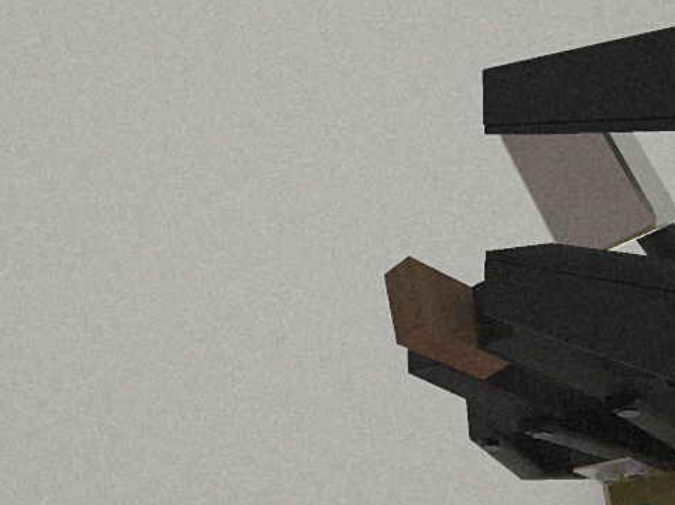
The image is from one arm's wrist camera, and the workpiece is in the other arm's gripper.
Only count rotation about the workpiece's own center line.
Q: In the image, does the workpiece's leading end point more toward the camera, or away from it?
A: toward

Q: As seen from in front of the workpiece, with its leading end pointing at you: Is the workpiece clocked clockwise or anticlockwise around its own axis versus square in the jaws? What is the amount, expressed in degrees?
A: anticlockwise, 11.2°

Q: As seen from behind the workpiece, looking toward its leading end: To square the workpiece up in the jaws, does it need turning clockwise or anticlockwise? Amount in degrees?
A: anticlockwise, 11.2°
